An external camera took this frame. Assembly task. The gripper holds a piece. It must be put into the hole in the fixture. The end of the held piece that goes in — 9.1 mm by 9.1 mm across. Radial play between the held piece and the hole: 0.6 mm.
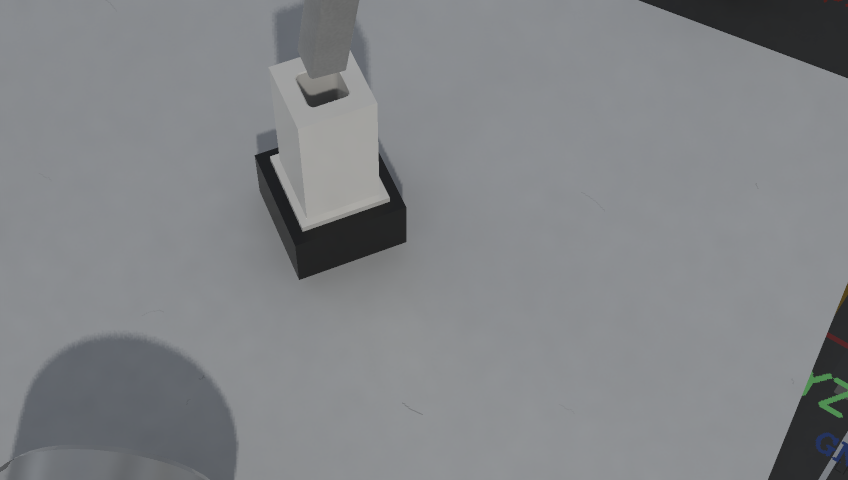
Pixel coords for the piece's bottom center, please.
(321, 59)
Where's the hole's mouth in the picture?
(322, 84)
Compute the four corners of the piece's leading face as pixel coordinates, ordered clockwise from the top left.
(296, 48), (333, 39), (347, 70), (310, 80)
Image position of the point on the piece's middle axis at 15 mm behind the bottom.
(328, 21)
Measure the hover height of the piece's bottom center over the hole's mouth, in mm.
10
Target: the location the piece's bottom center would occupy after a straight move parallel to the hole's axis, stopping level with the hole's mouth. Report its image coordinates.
(323, 87)
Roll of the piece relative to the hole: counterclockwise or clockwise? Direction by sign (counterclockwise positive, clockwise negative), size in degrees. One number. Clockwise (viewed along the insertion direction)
0
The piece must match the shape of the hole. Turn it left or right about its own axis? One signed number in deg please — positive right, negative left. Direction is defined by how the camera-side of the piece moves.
0
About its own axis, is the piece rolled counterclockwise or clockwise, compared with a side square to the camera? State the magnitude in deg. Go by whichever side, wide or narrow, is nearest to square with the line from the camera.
29 degrees counterclockwise
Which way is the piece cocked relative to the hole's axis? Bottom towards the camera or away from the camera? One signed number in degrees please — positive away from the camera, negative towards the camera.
5
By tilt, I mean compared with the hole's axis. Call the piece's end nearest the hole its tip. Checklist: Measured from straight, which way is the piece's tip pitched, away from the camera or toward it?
The tip is pitched 5° away from the camera.
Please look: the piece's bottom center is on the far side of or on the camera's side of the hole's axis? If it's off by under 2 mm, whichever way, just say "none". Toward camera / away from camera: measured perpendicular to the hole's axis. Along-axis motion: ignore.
none
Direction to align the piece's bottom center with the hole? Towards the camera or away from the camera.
away
